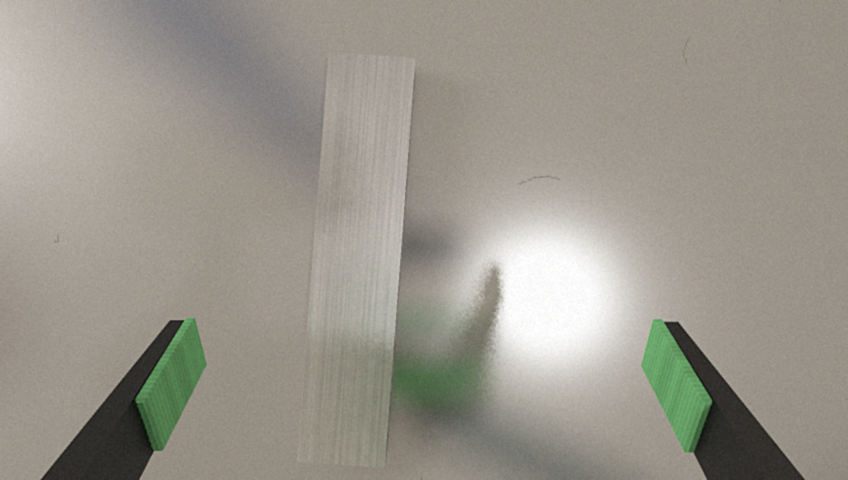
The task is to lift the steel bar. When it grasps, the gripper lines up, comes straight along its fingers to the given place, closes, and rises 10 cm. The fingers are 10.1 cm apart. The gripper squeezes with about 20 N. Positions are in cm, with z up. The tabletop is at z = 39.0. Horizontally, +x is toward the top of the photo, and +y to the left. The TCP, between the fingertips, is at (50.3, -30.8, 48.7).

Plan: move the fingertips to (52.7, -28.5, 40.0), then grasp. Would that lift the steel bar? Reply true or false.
true

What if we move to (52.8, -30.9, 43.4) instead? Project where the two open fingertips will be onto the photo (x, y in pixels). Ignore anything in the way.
(272, 236) and (583, 237)

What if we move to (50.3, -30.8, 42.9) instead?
(273, 311) and (577, 312)
